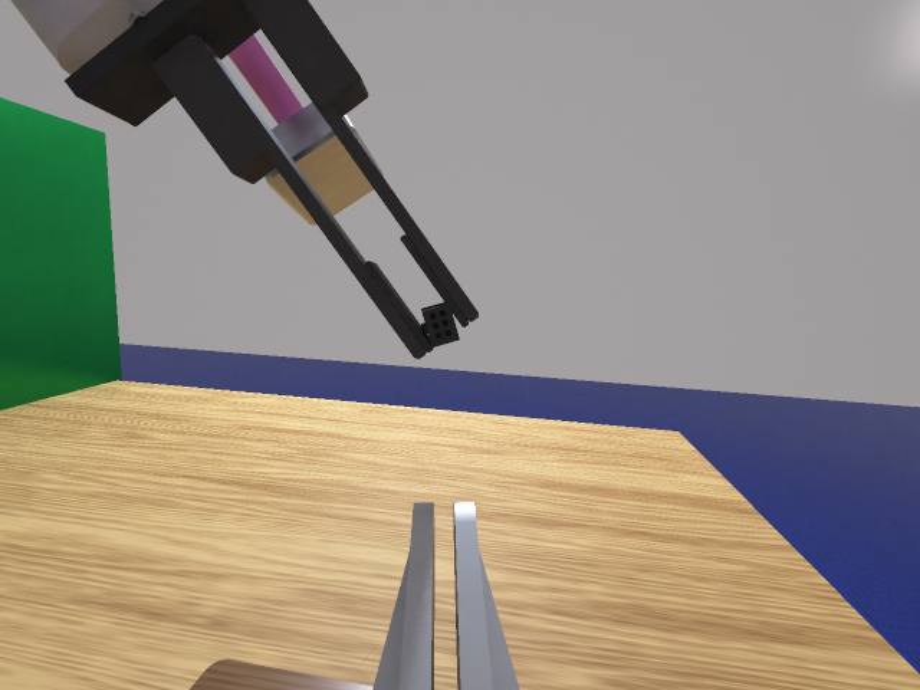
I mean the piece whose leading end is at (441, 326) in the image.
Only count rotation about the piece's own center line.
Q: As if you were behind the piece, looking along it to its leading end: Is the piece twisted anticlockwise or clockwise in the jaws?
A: anticlockwise
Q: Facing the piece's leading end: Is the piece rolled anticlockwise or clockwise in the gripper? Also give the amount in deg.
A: 20 deg clockwise
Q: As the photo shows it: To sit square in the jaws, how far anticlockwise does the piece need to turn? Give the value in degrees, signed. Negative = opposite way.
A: 20
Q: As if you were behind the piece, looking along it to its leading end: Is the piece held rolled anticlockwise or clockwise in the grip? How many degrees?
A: 20 deg anticlockwise
